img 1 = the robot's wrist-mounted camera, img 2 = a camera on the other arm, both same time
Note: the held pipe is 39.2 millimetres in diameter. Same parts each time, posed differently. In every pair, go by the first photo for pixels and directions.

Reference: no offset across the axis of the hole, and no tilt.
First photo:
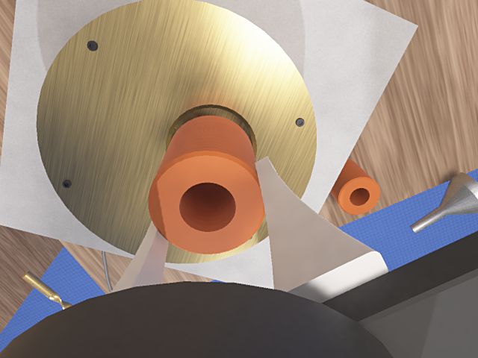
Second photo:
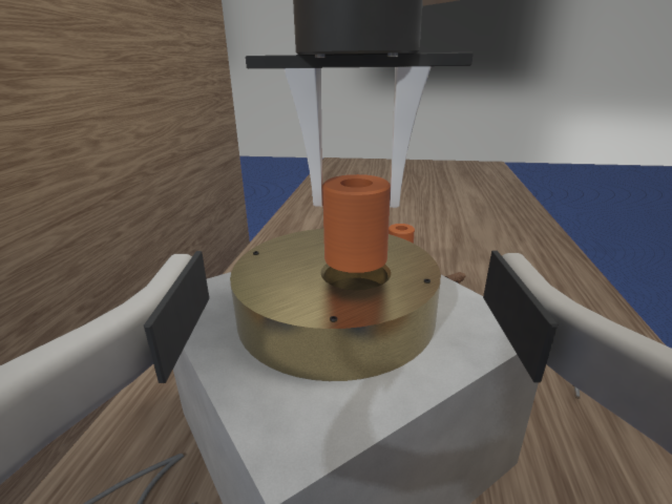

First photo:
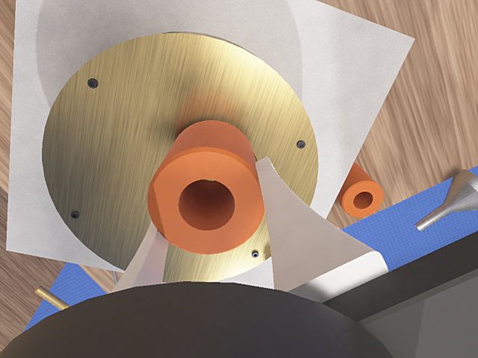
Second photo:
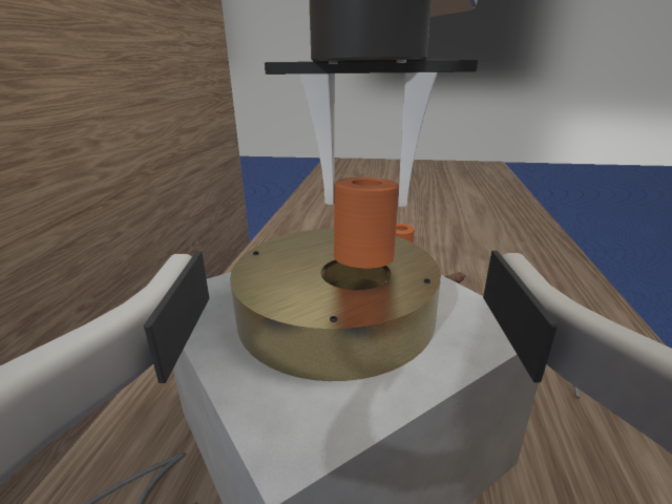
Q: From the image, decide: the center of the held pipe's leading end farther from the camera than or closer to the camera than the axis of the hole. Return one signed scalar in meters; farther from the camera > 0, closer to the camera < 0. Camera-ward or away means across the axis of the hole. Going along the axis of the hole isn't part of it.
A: -0.0100
